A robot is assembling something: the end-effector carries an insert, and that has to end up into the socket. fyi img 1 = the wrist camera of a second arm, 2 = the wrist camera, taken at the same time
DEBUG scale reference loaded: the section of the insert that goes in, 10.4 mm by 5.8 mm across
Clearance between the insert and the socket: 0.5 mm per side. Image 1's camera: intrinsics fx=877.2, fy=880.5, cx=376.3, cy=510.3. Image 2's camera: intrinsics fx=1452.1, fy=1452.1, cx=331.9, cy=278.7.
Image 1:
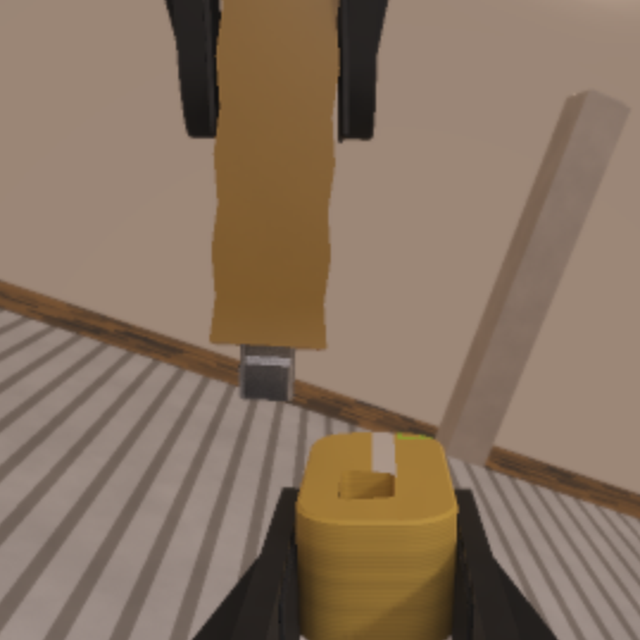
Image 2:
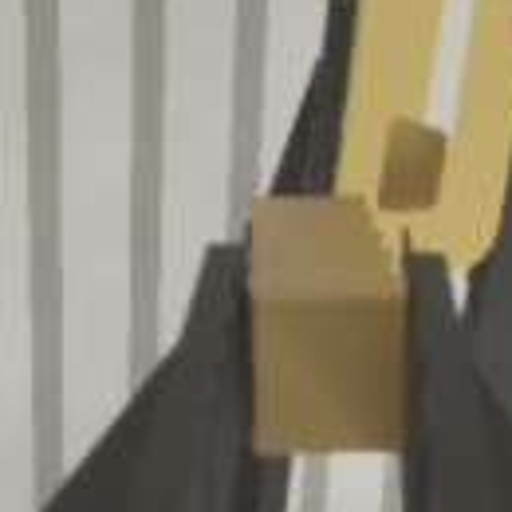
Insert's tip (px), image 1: (266, 398)
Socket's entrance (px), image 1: (367, 484)
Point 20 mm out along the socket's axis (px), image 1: (367, 318)
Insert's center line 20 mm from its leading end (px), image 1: (272, 210)
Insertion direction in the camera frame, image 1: [-0.01, 0.94, 0.34]
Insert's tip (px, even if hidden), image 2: (304, 248)
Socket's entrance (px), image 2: (412, 167)
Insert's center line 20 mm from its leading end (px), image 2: (313, 292)
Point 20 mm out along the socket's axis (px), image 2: (420, 233)
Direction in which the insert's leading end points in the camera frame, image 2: [-0.06, -0.23, 0.97]
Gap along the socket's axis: 12.0 mm
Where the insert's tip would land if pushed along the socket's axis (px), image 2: (307, 208)
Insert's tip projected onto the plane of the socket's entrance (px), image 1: (270, 501)

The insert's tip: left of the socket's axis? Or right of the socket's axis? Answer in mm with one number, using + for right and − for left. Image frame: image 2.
-11.9

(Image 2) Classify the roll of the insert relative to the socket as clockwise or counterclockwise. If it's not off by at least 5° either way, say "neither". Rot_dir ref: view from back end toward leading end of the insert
Counterclockwise

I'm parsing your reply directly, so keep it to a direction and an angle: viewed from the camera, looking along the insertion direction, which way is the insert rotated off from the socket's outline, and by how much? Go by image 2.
counterclockwise 7°

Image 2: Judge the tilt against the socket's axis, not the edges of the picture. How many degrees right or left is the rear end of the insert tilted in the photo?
4° right.

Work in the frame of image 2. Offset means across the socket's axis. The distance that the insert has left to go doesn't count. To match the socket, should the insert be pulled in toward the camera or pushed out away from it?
Pulled in

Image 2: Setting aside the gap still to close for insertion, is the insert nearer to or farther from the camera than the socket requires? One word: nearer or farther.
farther

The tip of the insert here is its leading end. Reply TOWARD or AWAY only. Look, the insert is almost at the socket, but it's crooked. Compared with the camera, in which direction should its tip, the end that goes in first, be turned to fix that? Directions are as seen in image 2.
TOWARD
